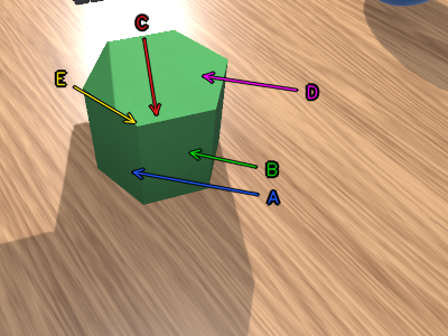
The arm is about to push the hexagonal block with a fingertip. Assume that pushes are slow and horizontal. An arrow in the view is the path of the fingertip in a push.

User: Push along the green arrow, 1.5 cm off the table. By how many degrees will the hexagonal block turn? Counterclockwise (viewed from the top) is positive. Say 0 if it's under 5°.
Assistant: -14
